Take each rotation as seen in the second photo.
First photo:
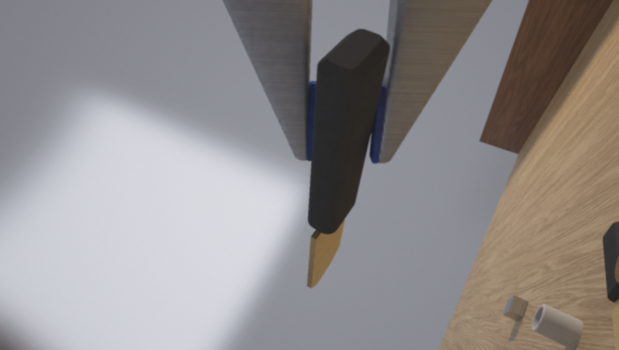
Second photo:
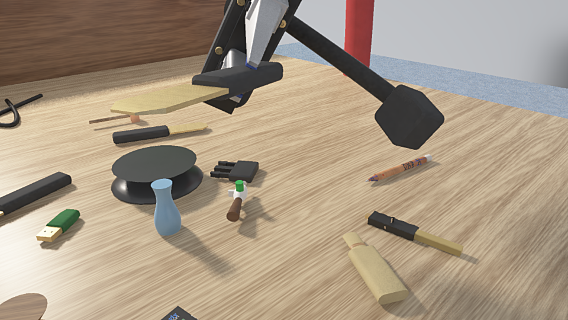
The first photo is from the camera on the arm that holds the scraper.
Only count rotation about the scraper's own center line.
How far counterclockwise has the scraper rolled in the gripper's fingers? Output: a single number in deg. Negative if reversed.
31
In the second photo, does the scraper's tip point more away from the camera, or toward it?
Toward
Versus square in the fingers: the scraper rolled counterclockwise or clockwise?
Counterclockwise
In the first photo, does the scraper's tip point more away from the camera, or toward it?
Away
